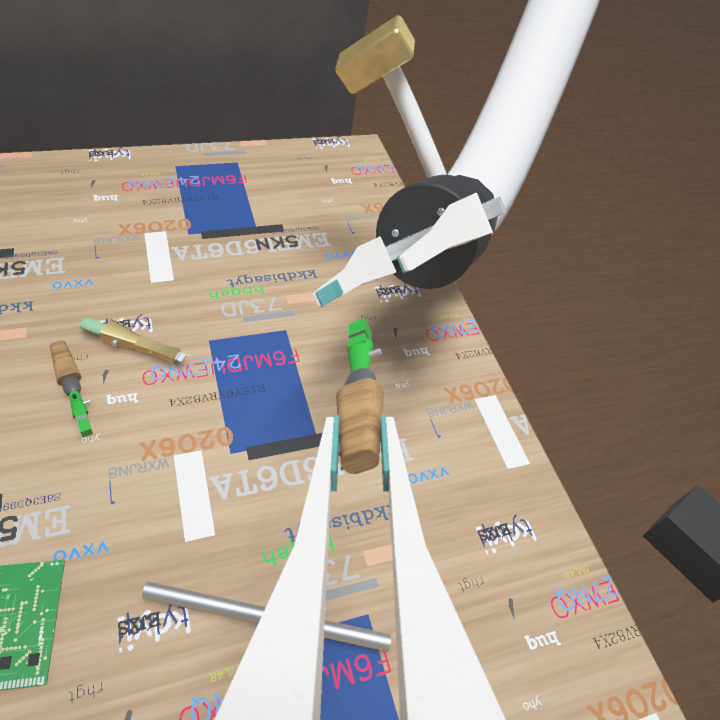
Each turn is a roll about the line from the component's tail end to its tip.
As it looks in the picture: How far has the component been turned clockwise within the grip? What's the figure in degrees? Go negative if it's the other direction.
-24
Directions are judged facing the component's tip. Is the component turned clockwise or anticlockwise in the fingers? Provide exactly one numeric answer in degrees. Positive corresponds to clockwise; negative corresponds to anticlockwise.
24
